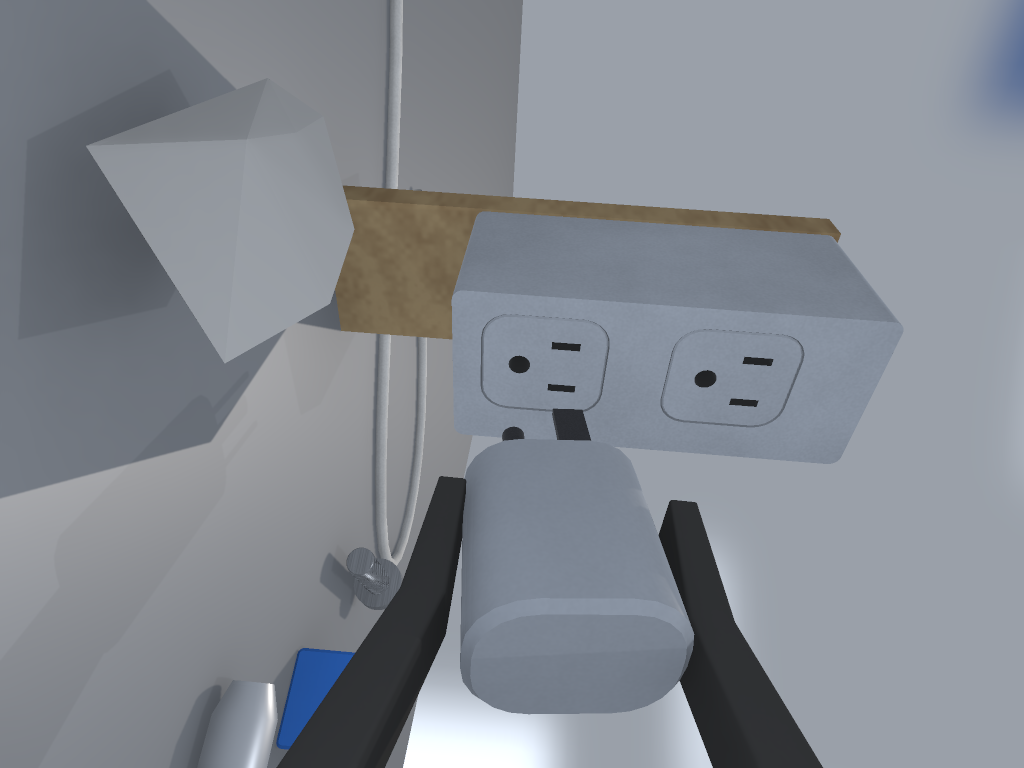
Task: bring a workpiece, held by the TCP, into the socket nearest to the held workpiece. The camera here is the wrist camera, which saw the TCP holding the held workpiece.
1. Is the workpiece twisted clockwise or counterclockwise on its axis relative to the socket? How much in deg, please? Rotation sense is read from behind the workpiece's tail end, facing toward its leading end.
clockwise, 2 deg

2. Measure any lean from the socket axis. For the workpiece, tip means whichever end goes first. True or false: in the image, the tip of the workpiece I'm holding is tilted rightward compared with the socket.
False

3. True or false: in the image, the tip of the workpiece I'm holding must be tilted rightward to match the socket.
True

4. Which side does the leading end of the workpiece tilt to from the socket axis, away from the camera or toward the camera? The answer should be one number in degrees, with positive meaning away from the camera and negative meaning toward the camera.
8

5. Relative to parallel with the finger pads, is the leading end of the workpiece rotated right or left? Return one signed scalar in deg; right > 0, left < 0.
-7
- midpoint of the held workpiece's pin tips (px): x=540, y=435
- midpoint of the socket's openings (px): x=543, y=366
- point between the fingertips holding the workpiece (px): x=563, y=513
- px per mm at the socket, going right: 4.0
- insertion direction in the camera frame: [0.07, -0.61, 0.79]
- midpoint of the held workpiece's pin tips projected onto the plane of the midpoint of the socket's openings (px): x=544, y=366
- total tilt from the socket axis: 10 deg
